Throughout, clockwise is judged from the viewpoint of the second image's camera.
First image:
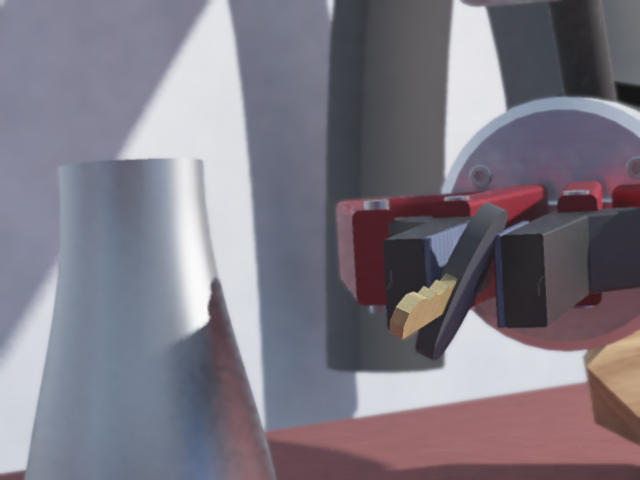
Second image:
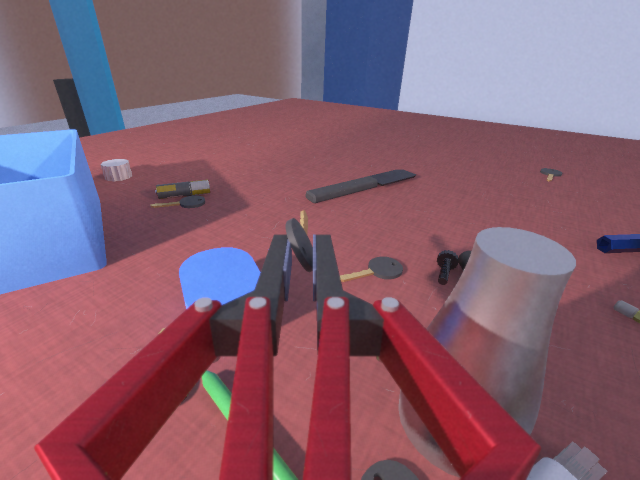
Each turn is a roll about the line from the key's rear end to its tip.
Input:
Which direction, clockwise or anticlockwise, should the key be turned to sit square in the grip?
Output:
clockwise
